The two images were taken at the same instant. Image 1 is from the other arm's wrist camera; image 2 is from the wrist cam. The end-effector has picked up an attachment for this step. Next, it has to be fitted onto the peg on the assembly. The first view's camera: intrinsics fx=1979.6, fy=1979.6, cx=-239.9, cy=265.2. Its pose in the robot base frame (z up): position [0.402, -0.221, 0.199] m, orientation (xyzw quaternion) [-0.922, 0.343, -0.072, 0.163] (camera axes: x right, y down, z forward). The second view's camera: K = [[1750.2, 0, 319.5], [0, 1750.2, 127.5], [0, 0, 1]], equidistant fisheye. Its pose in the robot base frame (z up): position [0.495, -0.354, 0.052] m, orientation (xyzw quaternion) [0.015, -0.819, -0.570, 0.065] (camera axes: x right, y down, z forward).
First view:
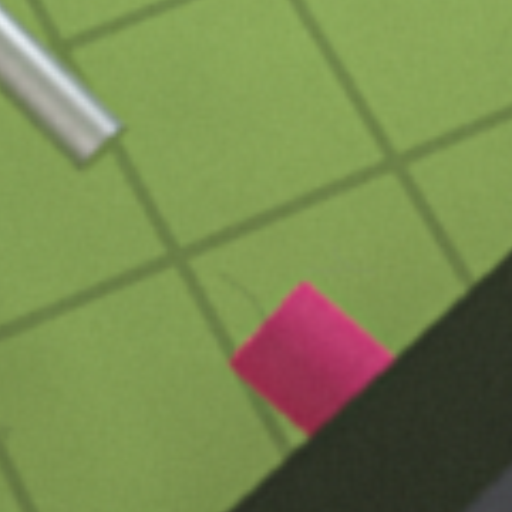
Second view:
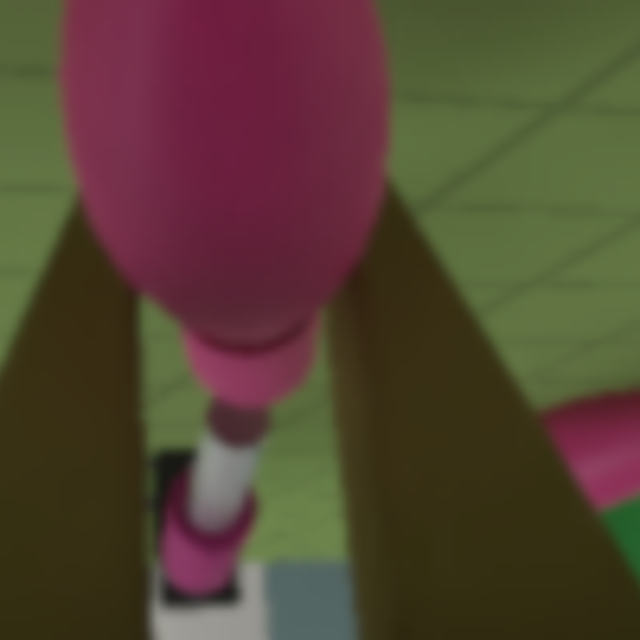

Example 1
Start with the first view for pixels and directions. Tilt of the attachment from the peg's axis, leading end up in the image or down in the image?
Down
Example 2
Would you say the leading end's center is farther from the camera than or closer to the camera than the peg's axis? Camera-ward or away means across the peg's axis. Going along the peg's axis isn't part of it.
Farther
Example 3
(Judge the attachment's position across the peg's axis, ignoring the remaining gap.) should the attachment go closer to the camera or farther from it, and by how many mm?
closer to the camera, 1.7 mm
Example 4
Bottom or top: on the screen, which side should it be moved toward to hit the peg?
top
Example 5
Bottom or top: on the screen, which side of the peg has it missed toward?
bottom
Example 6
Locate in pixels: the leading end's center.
(264, 321)
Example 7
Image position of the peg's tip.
(103, 149)
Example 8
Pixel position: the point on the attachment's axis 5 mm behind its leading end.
(304, 356)
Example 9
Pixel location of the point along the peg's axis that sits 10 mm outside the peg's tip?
(174, 220)
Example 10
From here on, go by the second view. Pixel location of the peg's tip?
(239, 416)
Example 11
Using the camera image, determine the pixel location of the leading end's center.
(252, 343)
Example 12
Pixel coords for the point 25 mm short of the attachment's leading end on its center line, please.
(242, 256)
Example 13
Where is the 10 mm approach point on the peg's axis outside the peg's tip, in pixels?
(244, 396)
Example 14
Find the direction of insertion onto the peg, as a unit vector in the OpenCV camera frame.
[-0.10, 0.35, 0.93]
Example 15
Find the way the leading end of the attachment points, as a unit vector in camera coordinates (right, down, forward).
[-0.01, 0.37, 0.93]
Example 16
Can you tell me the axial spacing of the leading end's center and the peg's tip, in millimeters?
23.0
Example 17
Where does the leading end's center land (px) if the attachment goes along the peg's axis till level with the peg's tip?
(237, 397)
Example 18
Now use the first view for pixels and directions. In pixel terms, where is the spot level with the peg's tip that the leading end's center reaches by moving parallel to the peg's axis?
(99, 157)
